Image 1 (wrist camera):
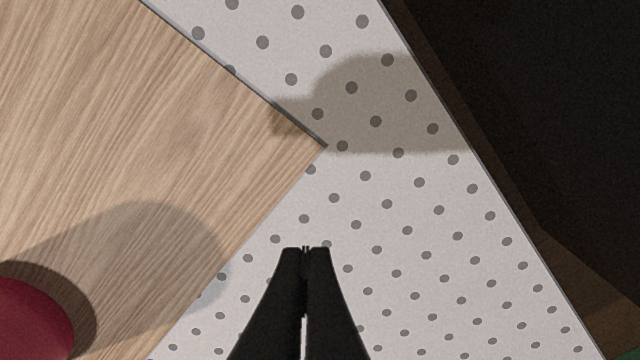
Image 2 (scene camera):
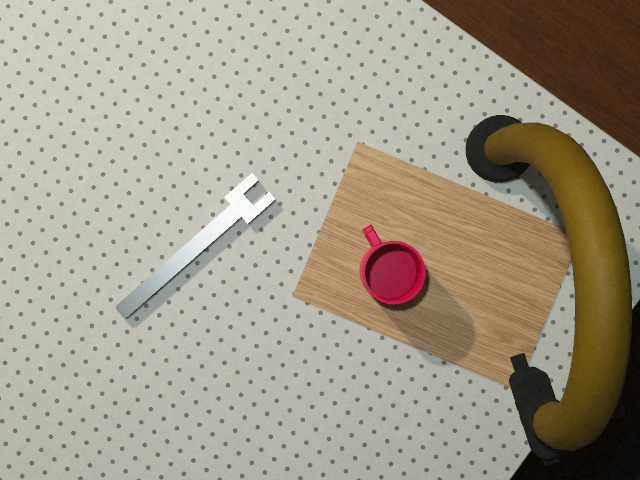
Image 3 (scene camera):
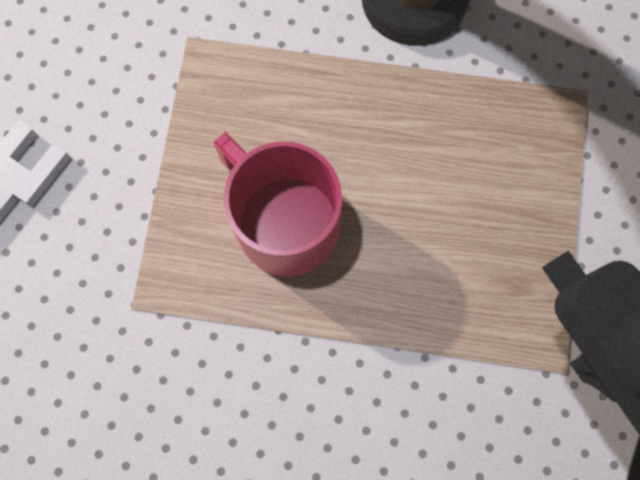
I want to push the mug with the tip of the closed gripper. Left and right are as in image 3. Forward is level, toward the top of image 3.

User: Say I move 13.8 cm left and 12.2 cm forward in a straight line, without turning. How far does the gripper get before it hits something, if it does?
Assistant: All the way
